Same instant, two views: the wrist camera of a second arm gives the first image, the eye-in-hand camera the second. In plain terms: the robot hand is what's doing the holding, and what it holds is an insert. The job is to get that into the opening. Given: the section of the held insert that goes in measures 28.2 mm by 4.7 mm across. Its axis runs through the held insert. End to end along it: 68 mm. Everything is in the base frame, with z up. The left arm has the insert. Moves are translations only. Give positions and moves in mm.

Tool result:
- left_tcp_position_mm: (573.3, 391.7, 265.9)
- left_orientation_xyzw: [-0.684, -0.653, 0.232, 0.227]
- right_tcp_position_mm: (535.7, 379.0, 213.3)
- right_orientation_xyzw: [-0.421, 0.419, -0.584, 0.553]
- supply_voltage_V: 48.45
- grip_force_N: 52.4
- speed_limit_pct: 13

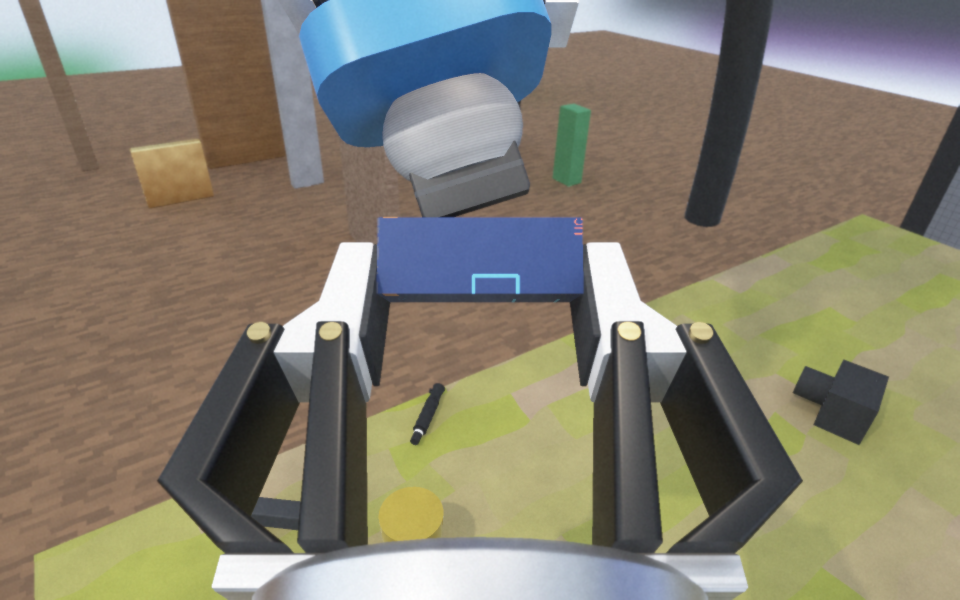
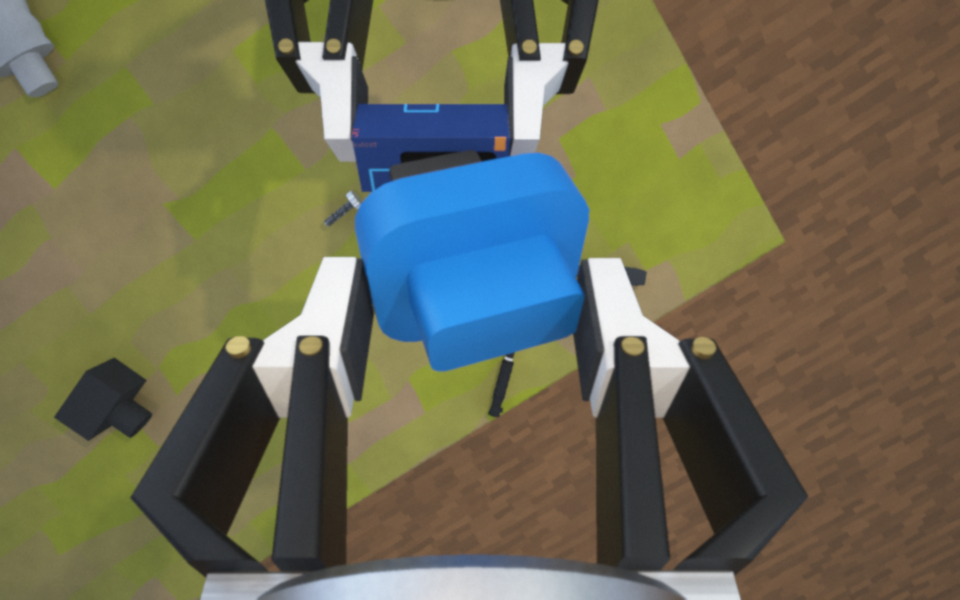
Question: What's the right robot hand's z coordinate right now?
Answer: 213.3 mm
